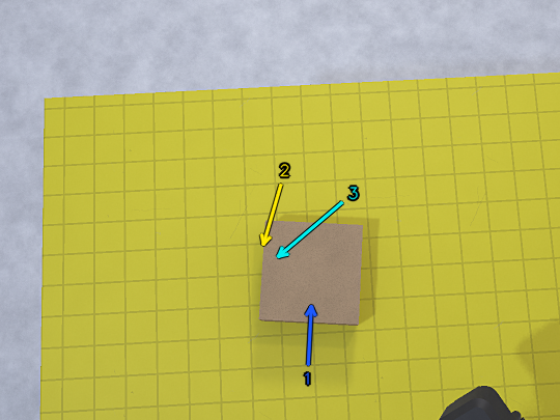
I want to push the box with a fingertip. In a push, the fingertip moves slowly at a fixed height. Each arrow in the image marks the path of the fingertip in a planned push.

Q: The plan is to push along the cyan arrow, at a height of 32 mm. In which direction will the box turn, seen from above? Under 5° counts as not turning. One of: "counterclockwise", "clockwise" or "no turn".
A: counterclockwise
